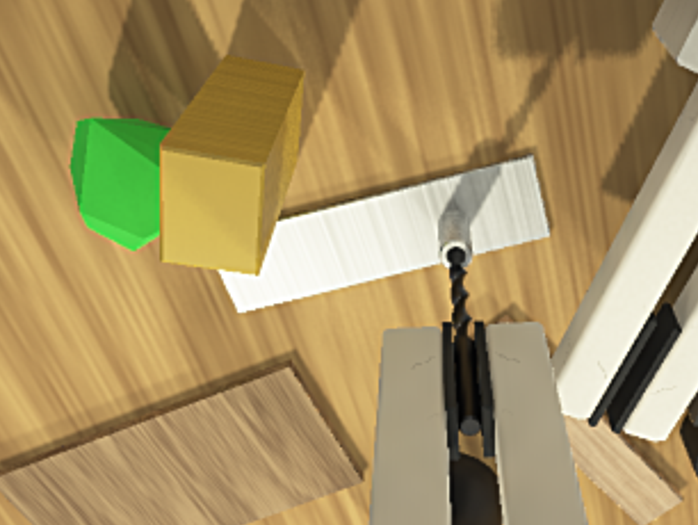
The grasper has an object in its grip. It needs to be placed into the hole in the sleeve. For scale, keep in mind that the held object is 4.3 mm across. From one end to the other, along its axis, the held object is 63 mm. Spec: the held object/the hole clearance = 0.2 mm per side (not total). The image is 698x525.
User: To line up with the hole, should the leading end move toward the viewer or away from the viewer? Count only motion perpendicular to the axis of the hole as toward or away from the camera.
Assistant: Toward
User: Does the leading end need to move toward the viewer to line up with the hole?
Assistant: Yes
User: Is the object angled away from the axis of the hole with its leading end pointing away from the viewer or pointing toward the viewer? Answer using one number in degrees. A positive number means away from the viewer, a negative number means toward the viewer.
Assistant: 0
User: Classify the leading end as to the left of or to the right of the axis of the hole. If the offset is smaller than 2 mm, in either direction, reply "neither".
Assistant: neither
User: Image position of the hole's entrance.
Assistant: (456, 255)
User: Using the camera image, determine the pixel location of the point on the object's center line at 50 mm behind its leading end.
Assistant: (467, 387)
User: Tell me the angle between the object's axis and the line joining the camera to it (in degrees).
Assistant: 26°
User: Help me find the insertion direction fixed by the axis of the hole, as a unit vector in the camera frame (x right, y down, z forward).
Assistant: [-0.11, -0.56, 0.82]
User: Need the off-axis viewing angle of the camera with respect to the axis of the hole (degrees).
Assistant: 25°
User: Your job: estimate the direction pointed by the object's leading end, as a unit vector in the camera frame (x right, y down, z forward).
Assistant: [-0.11, -0.56, 0.82]
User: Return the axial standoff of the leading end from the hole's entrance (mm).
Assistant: 0 mm
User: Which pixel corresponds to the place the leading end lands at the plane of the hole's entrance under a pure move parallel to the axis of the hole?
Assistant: (458, 268)
